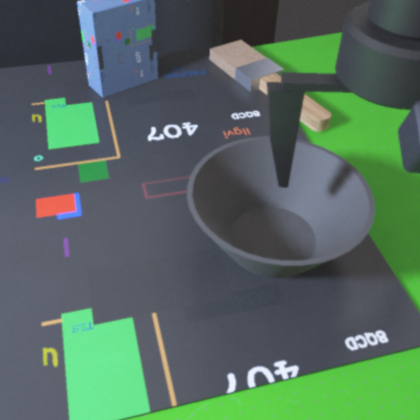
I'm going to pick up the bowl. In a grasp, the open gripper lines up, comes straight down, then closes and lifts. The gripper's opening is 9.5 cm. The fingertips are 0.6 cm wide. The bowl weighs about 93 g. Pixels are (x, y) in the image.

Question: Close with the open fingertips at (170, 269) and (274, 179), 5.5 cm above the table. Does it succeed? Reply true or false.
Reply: false
